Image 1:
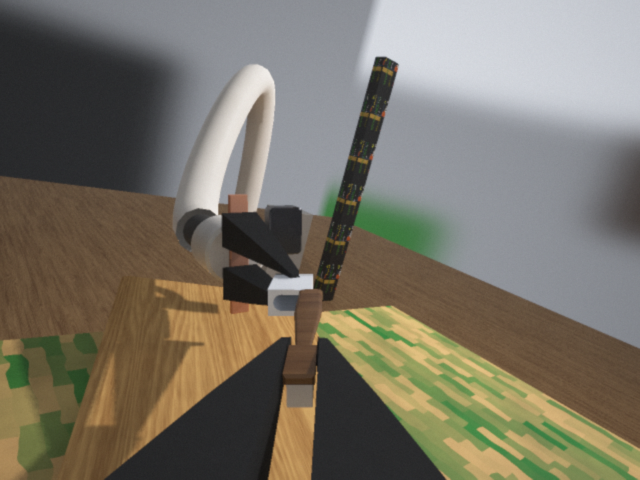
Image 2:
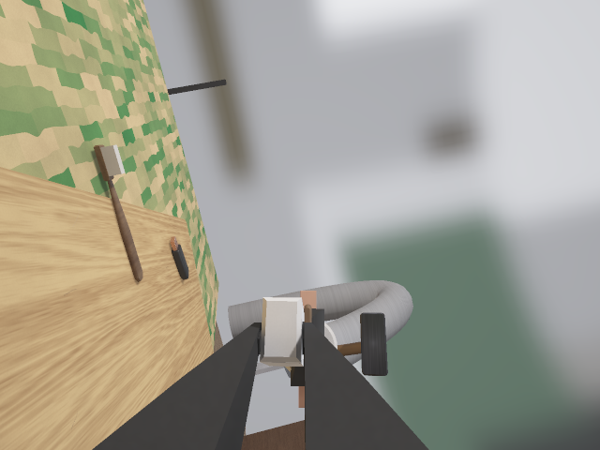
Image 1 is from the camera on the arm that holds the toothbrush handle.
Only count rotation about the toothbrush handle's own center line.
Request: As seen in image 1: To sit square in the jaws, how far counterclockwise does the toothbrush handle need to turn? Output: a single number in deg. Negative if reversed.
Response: -1.1
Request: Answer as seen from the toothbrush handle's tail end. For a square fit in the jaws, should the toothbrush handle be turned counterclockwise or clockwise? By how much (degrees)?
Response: clockwise, 1.1°
